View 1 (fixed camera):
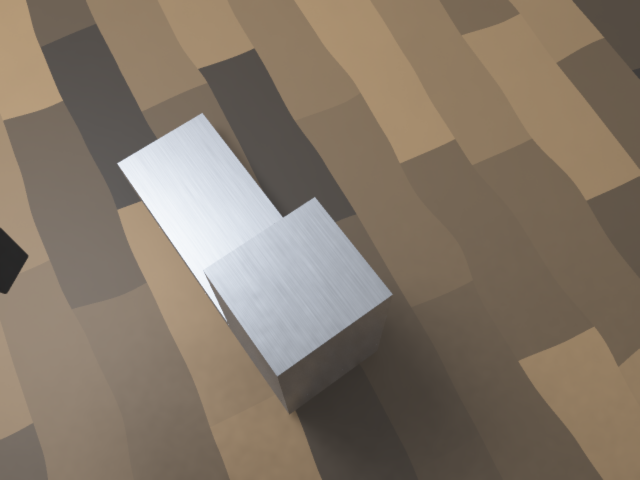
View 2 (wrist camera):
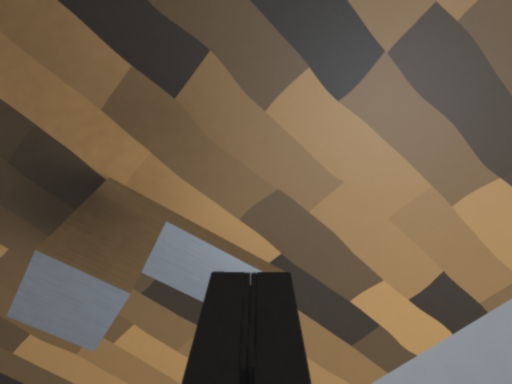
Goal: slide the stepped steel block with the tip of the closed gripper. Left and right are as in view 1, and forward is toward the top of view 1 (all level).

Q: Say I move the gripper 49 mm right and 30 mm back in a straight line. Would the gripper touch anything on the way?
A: No.
